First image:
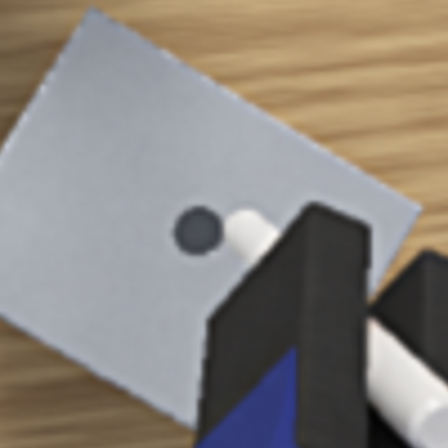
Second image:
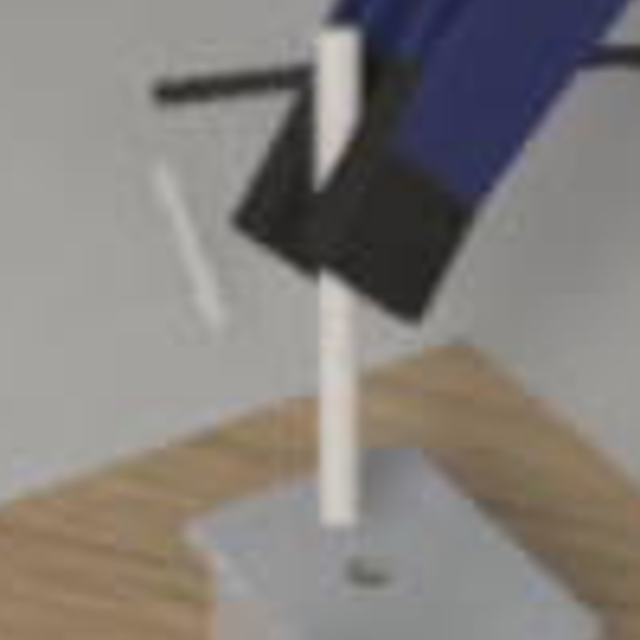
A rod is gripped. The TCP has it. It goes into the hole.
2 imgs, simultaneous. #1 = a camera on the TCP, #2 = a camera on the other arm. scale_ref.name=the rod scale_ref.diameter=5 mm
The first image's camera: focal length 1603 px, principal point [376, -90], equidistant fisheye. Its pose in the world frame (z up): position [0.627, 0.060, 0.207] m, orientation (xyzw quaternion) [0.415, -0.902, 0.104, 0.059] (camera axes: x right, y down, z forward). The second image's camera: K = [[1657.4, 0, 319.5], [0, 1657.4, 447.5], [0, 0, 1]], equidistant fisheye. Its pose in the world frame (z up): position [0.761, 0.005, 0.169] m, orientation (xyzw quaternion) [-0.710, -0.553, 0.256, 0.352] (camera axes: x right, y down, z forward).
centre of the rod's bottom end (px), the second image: [339, 518]
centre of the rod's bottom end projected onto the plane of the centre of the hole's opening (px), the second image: [337, 563]
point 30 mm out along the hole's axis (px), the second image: [379, 387]
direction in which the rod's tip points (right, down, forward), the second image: [0.01, 0.90, 0.44]
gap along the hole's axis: 7.7 mm
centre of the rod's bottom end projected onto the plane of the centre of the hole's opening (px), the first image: [236, 227]
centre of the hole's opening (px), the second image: [368, 570]
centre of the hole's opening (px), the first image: [199, 232]

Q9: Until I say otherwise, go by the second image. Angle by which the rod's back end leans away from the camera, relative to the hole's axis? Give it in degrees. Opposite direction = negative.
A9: 12

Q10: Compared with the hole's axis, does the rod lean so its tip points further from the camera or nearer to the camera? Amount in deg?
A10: 12° nearer
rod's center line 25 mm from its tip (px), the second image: [339, 339]
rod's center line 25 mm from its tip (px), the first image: [304, 292]
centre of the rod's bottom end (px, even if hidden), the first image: [243, 231]
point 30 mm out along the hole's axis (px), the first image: [225, 250]

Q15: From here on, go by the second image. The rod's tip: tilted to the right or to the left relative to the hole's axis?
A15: right
